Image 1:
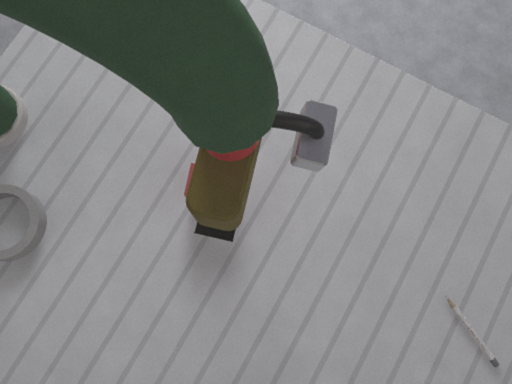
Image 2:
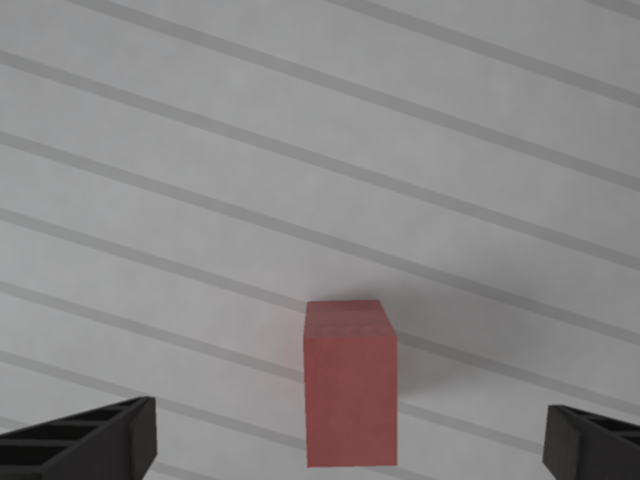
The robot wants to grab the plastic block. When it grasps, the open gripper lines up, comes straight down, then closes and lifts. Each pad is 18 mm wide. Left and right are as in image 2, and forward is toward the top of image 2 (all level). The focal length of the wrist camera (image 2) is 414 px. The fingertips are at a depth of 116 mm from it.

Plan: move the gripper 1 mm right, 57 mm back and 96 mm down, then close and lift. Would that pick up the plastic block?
Yes.

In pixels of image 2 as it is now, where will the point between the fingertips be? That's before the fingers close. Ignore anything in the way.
[337, 420]

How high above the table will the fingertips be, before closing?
31 mm
